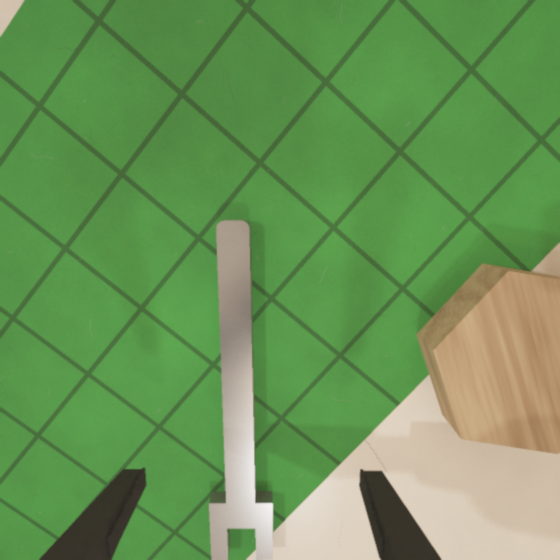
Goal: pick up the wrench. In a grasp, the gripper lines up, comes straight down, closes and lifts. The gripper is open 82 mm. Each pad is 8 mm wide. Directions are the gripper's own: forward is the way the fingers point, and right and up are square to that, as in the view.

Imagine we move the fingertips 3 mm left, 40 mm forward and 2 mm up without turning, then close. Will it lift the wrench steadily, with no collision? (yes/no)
yes

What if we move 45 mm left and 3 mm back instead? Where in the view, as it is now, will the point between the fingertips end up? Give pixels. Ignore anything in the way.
[131, 481]

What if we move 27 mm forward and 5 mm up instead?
[256, 426]
